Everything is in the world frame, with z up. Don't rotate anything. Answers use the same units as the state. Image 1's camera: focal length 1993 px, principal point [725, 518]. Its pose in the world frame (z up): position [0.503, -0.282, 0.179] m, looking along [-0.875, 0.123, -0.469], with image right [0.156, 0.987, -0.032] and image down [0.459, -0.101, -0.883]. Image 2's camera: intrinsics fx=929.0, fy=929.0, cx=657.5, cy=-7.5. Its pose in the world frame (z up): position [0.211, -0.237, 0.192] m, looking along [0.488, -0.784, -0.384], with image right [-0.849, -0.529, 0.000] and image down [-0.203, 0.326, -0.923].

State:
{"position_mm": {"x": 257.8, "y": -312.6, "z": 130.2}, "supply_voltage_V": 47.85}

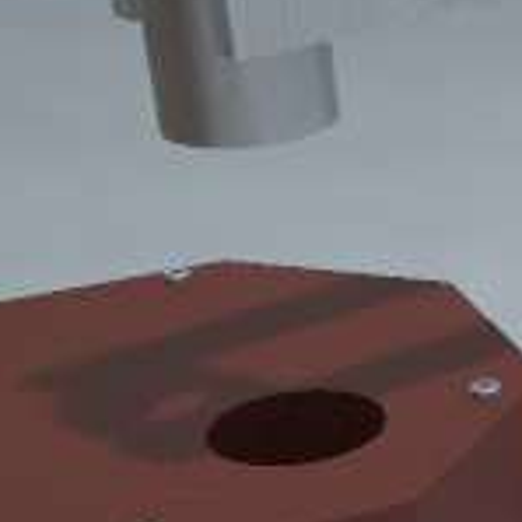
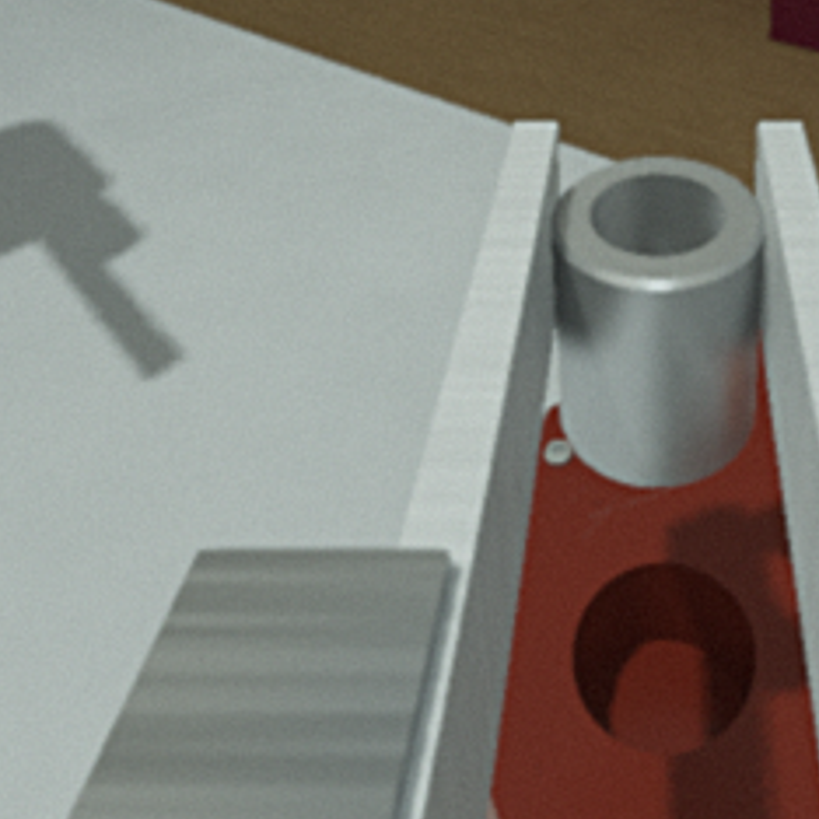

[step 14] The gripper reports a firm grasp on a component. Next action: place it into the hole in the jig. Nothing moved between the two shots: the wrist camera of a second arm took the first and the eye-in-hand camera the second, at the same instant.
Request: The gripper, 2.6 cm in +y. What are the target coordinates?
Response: {"x": 257.8, "y": -286.6, "z": 130.2}
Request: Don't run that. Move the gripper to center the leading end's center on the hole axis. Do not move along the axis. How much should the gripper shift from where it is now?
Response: {"x": -1.0, "y": 0.0, "z": 0.0}
